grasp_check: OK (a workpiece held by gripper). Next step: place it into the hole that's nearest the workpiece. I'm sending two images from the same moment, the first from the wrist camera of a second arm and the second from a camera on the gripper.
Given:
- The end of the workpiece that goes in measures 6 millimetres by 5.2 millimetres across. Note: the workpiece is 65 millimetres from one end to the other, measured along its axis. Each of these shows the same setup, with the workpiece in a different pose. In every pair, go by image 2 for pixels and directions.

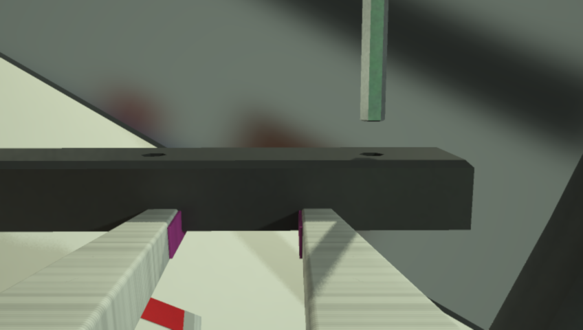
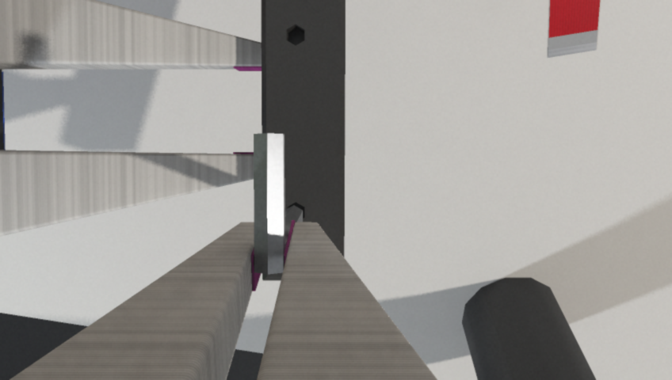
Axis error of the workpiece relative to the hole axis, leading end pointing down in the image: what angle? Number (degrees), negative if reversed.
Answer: 0
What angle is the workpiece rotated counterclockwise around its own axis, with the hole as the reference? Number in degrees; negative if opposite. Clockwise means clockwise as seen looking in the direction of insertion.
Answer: 0
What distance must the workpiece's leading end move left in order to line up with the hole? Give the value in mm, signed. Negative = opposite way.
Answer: 0.0
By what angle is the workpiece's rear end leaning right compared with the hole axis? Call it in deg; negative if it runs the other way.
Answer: 0
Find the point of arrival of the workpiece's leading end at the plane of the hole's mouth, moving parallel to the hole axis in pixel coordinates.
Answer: (295, 212)

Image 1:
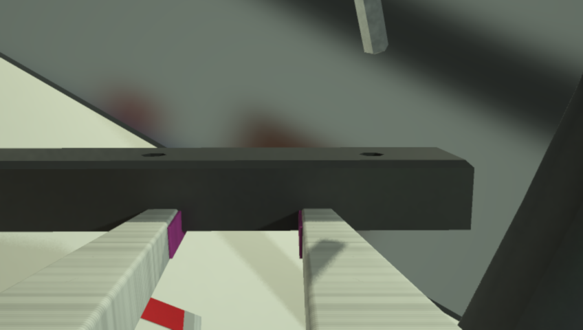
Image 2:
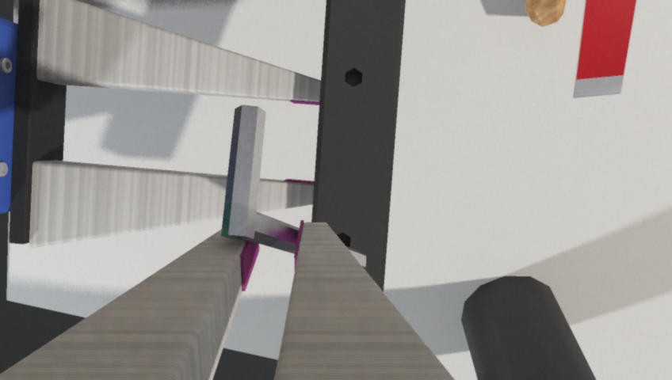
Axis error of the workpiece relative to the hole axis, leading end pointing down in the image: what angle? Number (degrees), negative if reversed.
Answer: 17
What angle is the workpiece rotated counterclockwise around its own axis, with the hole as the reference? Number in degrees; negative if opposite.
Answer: 4
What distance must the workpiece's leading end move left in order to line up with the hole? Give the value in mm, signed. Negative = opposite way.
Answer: 4.0
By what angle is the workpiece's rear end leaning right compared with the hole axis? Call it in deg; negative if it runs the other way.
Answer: -23
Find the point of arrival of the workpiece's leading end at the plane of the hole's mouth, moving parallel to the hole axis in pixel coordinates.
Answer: (354, 246)

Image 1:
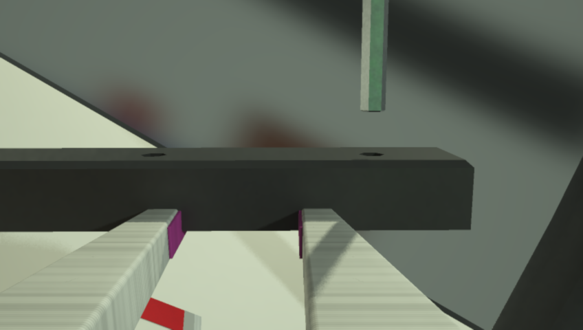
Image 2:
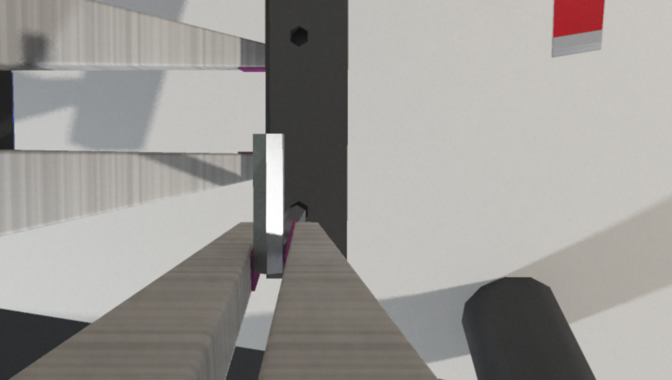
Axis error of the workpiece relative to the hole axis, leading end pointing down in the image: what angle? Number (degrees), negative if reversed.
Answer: 0
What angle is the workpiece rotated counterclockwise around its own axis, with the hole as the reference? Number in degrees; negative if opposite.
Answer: 0
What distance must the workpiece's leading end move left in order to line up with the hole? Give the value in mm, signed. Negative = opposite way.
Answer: 0.0
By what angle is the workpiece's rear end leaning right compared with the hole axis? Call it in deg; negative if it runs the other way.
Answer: 0
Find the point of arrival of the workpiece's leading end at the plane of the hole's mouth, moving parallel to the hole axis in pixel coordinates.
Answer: (299, 211)

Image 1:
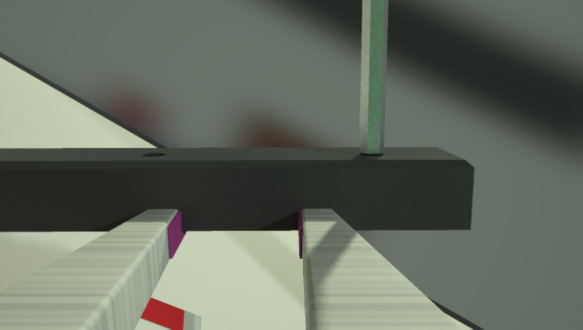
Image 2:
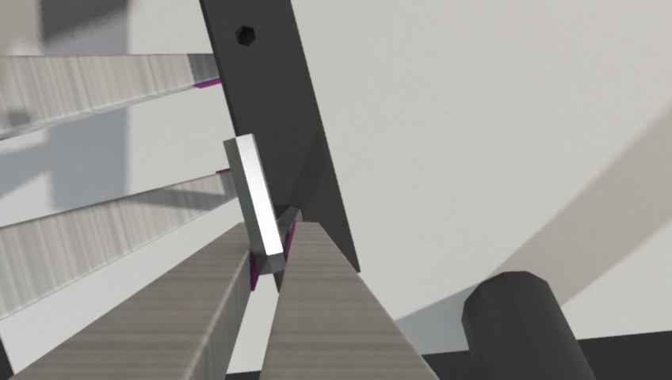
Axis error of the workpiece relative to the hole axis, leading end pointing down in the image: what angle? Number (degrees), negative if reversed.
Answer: 0
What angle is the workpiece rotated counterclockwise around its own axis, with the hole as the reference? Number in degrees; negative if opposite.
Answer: 0
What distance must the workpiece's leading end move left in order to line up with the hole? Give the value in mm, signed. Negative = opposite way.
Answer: -0.1
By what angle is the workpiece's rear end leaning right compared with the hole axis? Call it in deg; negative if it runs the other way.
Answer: 0
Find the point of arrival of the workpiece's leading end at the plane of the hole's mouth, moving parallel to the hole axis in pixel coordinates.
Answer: (293, 215)
